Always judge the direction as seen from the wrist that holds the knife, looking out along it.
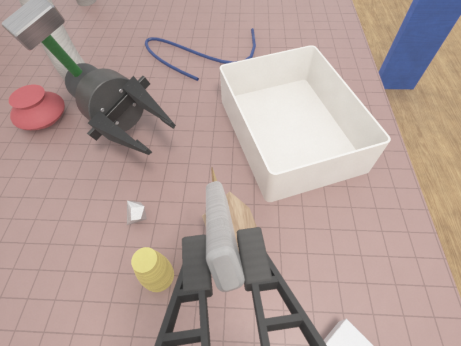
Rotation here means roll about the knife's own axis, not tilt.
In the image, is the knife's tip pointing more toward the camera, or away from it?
Away
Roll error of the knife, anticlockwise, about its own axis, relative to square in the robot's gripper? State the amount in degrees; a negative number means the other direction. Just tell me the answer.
11.8
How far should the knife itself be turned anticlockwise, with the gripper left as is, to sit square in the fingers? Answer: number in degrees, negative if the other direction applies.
-11.8
